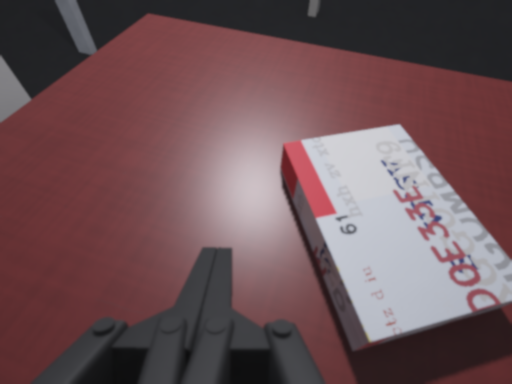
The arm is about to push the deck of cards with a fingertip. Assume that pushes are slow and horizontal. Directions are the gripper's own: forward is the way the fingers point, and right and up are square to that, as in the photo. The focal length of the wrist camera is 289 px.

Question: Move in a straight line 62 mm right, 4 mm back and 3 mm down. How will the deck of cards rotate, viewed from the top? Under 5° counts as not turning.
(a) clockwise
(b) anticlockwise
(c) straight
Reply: b

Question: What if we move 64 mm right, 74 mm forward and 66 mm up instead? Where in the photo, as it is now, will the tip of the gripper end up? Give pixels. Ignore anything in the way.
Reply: (342, 103)

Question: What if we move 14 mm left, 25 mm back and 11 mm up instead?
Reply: (160, 285)
